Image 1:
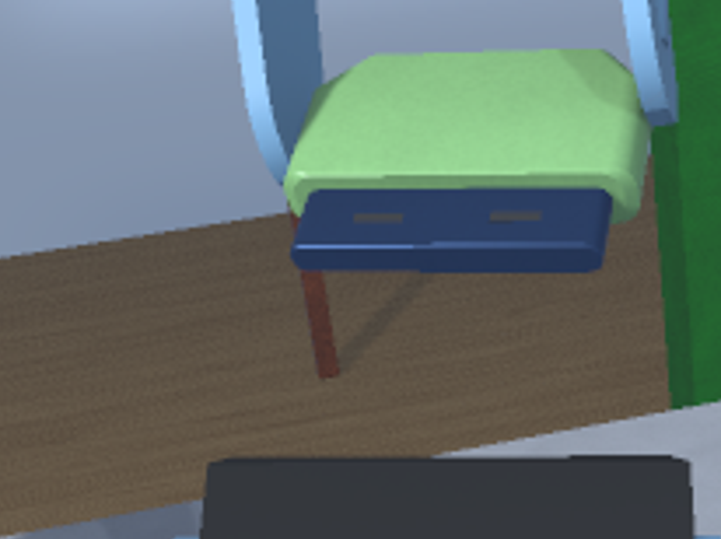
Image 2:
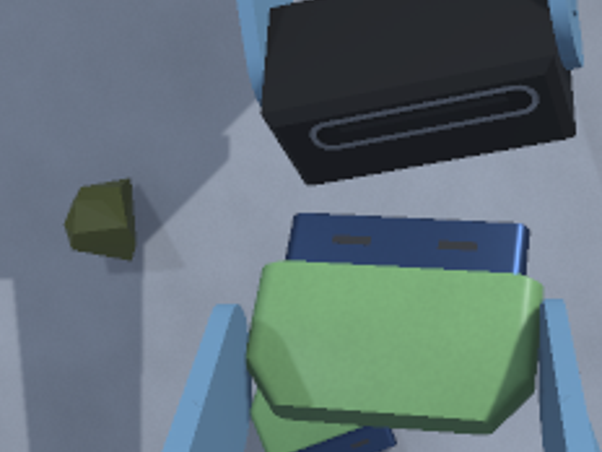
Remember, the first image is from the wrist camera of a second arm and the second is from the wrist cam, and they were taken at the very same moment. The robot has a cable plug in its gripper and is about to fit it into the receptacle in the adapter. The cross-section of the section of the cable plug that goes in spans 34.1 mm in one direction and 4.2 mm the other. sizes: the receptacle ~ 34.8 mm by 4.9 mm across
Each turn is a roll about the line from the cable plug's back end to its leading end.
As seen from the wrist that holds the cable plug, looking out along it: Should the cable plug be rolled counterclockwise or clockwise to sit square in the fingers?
clockwise
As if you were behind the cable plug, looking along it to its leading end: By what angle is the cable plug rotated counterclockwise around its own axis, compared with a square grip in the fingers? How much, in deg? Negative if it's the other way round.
6
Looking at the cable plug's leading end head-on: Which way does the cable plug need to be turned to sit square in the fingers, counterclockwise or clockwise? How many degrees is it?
6° counterclockwise
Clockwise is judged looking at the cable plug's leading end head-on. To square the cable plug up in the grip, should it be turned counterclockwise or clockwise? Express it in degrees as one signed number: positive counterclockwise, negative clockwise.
6
